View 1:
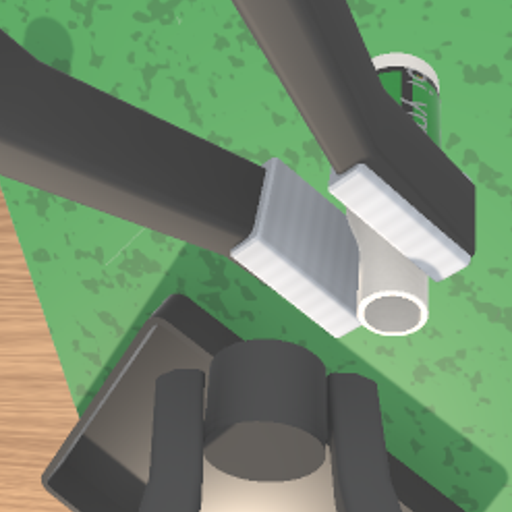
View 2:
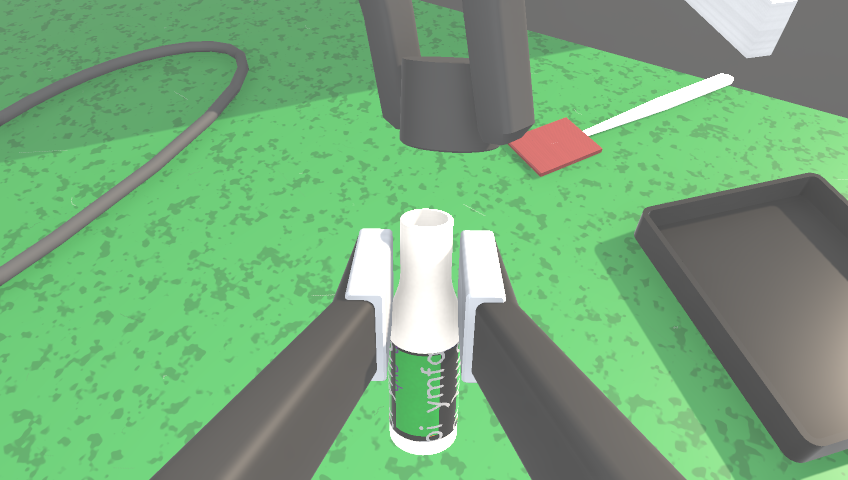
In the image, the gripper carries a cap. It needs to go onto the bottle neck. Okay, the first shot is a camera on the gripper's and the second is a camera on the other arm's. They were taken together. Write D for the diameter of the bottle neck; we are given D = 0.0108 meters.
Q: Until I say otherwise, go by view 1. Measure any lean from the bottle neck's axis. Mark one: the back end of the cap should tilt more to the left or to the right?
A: left
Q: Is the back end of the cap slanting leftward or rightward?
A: It slants rightward.
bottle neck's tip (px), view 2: [426, 218]
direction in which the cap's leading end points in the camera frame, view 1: [0.08, -0.77, 0.64]
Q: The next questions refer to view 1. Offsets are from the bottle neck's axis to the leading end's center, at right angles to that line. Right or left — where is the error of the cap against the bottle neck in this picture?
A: Left
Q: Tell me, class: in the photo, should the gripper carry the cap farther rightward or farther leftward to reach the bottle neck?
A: It should carry it farther rightward.
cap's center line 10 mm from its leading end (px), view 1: [264, 436]
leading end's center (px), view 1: [268, 370]
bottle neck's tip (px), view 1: [392, 314]
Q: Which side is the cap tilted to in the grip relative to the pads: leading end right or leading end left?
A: right
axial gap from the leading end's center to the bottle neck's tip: 21.2 mm
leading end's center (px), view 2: [450, 142]
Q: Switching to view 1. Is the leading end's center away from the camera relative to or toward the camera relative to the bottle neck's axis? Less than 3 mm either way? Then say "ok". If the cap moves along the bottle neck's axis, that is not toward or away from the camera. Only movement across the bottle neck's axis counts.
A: toward
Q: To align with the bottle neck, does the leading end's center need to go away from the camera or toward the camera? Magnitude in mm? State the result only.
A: away, 11.9 mm
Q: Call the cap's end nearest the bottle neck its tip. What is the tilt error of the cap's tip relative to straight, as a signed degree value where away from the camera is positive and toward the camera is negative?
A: -4.3°
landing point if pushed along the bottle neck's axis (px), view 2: [446, 264]
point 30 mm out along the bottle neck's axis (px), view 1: [391, 486]
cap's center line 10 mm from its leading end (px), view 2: [453, 76]
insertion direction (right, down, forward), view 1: [0.12, -0.71, 0.69]
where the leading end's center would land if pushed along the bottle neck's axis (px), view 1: [280, 255]
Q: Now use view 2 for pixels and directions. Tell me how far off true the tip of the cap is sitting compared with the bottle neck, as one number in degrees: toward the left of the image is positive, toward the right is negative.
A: 1.5°
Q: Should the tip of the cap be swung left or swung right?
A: It should be swung right.
